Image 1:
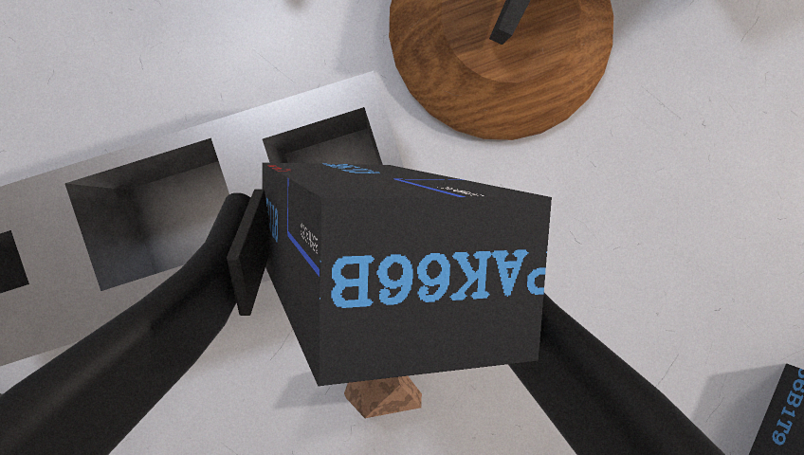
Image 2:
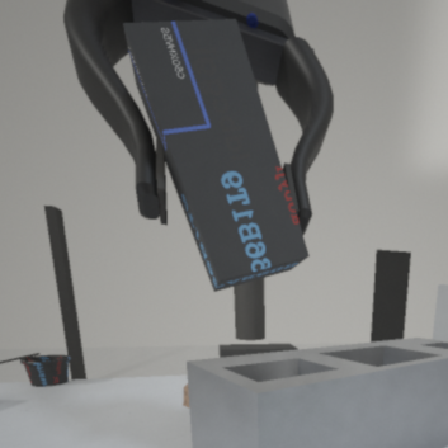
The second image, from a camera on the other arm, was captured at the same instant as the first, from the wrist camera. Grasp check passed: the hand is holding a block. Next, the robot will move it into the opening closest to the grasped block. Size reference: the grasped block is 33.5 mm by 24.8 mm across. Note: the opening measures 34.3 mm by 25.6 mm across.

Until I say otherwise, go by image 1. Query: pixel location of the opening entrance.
[325, 161]
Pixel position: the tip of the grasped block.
[327, 211]
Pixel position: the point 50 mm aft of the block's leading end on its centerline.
[386, 250]
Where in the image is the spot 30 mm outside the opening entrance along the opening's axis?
[314, 149]
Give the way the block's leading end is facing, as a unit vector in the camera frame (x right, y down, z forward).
[-0.33, -0.16, 0.93]
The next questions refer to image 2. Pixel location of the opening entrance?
[281, 368]
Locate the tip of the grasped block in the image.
[259, 275]
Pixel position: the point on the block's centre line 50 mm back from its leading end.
[210, 132]
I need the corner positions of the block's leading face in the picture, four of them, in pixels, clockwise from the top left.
[219, 281], [309, 256], [290, 270], [214, 292]
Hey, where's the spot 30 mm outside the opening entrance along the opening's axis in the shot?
[281, 282]
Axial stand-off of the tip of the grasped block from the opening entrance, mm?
33.0 mm
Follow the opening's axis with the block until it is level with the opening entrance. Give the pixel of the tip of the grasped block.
[260, 360]
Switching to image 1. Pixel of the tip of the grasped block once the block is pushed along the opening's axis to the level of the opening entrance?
[337, 212]
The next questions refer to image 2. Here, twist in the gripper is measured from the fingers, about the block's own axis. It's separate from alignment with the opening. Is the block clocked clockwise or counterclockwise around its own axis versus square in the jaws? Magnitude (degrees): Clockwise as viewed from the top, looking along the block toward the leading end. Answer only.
clockwise, 2°
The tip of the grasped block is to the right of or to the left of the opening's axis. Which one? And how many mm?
left, 7.8 mm
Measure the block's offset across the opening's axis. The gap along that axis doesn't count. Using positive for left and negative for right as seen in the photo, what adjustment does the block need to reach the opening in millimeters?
-7.8 mm
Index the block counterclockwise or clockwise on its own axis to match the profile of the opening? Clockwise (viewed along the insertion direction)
counterclockwise
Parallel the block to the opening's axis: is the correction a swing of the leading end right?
no
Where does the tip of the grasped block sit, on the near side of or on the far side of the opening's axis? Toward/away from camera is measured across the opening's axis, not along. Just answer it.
far side
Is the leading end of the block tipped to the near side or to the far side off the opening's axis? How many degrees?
near side, 4°
